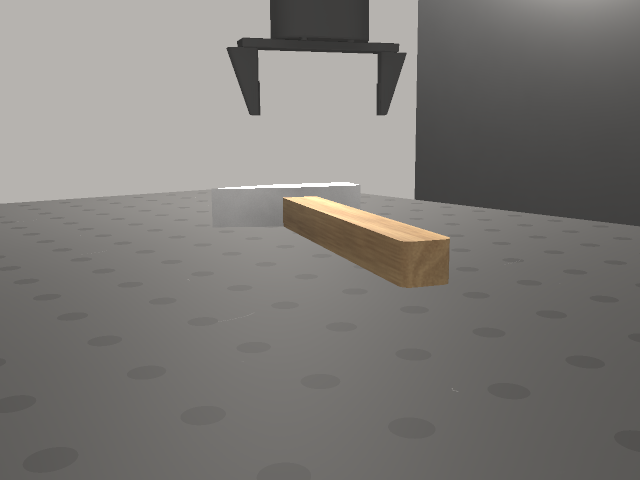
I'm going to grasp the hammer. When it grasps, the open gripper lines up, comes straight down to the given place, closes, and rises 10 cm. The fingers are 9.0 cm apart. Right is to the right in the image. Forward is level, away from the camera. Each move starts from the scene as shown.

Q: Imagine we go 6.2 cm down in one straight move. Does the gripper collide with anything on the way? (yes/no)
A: no

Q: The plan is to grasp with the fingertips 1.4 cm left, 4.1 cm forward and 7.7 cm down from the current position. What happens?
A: It's held firmly, and lifts cleanly.

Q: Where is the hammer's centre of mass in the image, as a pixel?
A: (303, 206)

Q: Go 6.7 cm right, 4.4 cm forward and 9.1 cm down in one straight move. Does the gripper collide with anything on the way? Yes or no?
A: Yes

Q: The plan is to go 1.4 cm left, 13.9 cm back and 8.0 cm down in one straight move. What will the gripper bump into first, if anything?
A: The hammer
